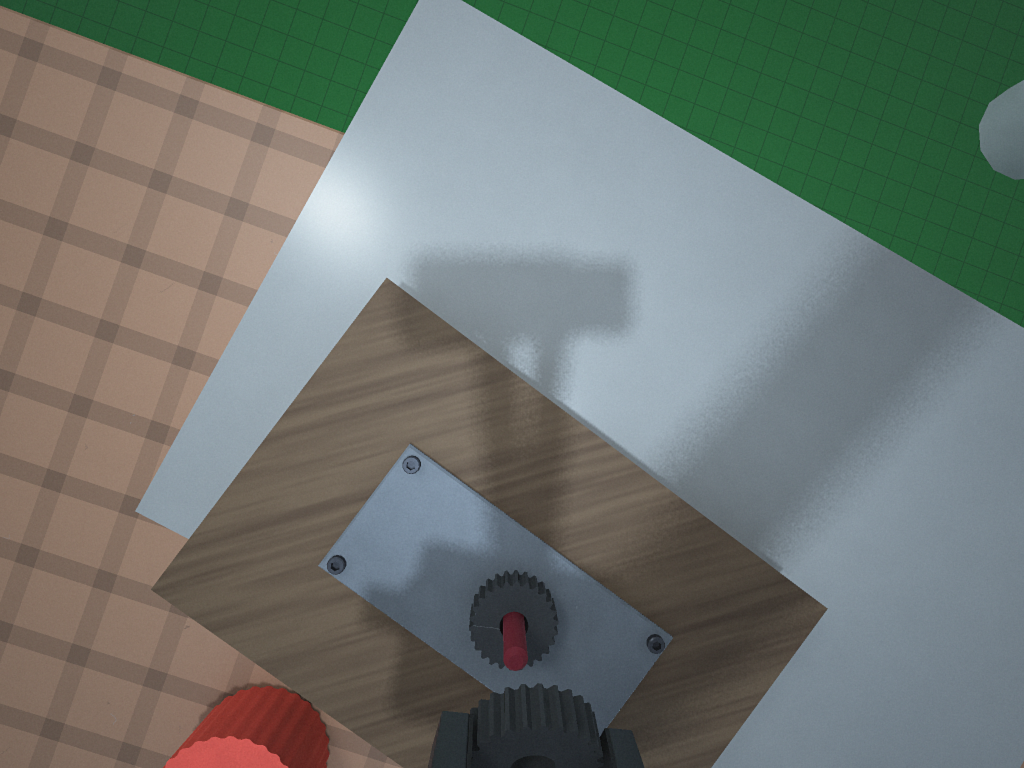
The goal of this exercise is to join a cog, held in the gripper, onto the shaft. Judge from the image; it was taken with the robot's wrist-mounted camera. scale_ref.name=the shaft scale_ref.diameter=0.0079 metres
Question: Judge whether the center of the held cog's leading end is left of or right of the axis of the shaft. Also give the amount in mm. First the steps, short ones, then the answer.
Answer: Leading end at [530, 724], shaft at [515, 662]
Gap along the axis ≈ 25.6 mm
Pushed straight on, it lands at [524, 651]
Its miss has a component of 8.9 px right
Scale that way ≈ 3.16 px/mm
Offset = 8.9 / 3.16 = 2.8 mm
Answer: 2.8 mm right
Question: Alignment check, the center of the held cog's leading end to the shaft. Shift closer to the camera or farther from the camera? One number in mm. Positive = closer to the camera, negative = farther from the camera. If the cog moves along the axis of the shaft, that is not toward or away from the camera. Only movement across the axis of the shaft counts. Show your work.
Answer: Leading end at [530, 724], shaft at [515, 662]
Gap along the axis ≈ 25.6 mm
Pushed straight on, it lands at [524, 651]
Its miss has a component of 9.7 px closer to the camera
Scale that way ≈ 3.13 px/mm
Offset = 9.7 / 3.13 = 3.1 mm
Answer: -3.1
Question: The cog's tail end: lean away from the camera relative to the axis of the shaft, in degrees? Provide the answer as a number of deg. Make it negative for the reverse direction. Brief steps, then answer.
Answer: If it were straight, the cog would be seen about 43° from end-on
It's seen about 64° from end-on
Its tail end leans 64 - 43 = 21° farther from the camera, so its leading end points closer to the camera
Answer: 21
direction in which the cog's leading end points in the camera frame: [-0.04, -0.37, 0.93]
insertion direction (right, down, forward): [-0.03, -0.01, 1.00]
